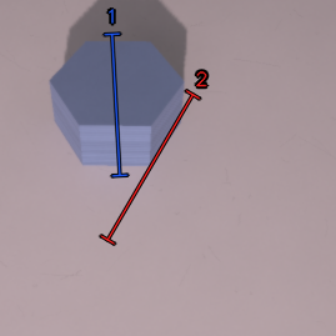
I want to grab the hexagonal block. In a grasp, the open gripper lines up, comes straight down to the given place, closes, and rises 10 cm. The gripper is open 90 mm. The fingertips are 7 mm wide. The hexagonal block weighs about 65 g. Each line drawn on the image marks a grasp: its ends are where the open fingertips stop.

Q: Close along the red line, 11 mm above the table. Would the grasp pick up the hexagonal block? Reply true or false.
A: false
